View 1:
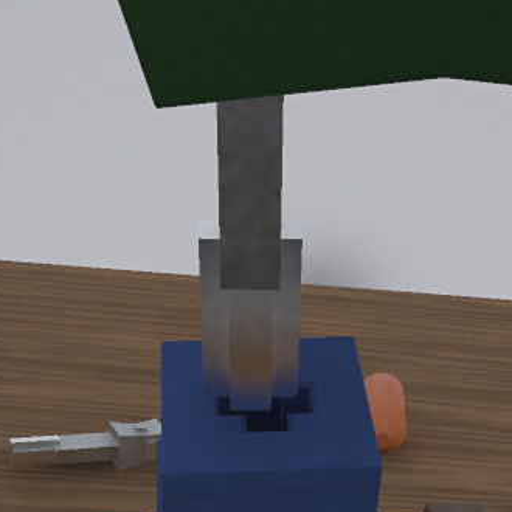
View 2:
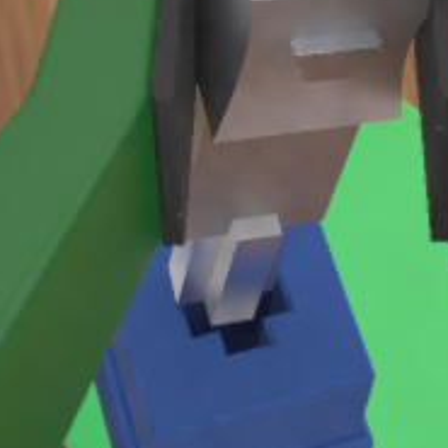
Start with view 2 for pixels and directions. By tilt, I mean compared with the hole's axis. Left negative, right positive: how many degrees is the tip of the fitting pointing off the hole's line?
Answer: -6°

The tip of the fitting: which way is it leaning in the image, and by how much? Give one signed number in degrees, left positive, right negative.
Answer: 6°

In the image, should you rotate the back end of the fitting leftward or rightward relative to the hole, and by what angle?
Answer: Leftward, 6°

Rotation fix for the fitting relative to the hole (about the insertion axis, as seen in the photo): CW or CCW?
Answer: CCW

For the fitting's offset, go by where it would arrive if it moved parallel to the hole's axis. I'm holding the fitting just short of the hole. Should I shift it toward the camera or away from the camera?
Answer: I should shift it toward the camera.

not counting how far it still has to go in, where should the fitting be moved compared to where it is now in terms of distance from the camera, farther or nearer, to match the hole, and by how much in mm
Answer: nearer, 1 mm

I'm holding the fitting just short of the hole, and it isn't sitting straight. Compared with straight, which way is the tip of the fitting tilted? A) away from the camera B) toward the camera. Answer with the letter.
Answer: B

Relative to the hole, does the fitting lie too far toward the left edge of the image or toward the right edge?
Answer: It lies too far toward the left edge.

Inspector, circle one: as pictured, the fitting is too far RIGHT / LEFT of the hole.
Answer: Left
